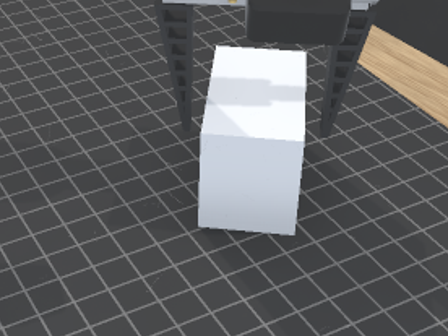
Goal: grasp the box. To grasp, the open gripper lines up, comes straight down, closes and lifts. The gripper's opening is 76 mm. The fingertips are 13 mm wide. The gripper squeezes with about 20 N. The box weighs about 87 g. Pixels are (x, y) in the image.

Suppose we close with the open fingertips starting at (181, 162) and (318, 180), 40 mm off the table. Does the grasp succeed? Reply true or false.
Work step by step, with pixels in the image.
Way in: clear.
The fingers overlap it by 26 mm from their tips.
Width at the pads: 55 mm
Once gripped, the pads press on it head-on.
Weight: about 87 g
Center of mass: (253, 136), 46 mm horizontally from the middle of where it's gripped
The pads can hold that.
Answer: true
